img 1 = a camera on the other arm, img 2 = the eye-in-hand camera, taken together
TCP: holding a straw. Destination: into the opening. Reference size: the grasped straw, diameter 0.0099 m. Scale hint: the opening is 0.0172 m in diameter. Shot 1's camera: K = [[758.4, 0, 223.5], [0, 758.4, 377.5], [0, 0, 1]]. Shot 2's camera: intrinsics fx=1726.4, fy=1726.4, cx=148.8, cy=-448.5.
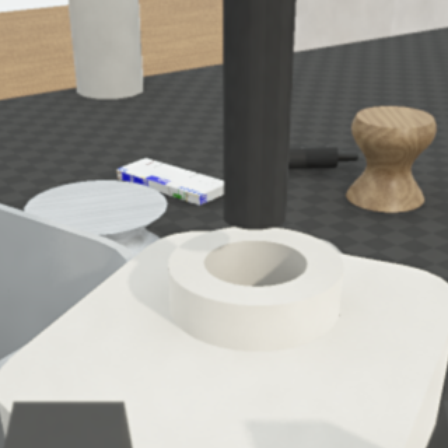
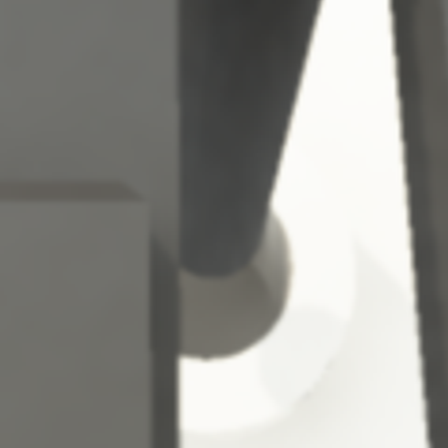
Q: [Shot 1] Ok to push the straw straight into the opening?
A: Yes. It's lined up and straight, so push it straight in.
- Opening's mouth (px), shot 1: (255, 262)
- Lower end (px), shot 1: (254, 217)
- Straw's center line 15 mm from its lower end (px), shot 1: (256, 120)
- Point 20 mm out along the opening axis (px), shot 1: (258, 141)
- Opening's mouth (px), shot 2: (205, 264)
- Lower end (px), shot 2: (211, 222)
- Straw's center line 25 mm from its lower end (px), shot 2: (221, 153)
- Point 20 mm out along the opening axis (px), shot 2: (212, 217)
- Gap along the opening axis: 8.8 mm
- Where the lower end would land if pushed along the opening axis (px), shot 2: (209, 242)
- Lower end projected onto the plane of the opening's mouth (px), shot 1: (253, 267)
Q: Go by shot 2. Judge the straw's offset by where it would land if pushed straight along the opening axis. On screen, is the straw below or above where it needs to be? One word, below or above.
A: above
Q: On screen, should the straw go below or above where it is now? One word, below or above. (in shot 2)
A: below
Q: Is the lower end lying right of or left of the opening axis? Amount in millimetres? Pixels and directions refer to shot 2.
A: 0.3 mm right
